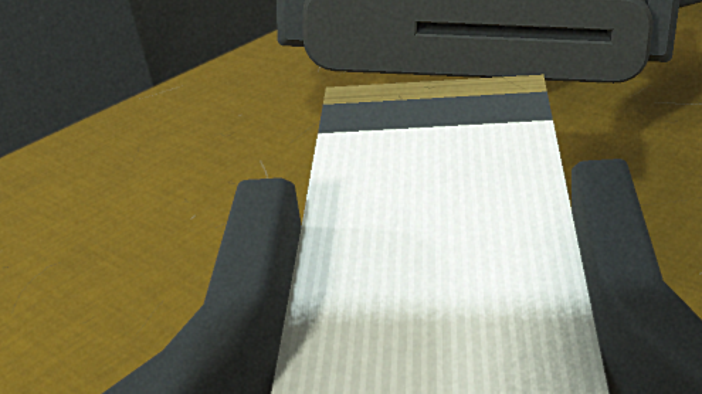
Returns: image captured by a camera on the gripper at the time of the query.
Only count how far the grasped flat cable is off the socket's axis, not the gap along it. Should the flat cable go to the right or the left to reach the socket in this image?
The right
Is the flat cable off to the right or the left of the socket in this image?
The left
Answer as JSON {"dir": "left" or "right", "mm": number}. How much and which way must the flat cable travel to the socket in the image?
{"dir": "right", "mm": 11}
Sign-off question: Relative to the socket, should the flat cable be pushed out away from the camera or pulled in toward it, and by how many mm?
Out away from the camera, 1 mm
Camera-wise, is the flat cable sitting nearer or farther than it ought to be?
nearer
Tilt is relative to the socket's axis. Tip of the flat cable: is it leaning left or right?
Left.
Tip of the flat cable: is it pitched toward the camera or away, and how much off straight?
Toward, 7°
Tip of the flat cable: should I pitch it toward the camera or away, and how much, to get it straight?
Away, 7°
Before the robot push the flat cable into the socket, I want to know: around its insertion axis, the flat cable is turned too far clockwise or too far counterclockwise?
Too far counterclockwise
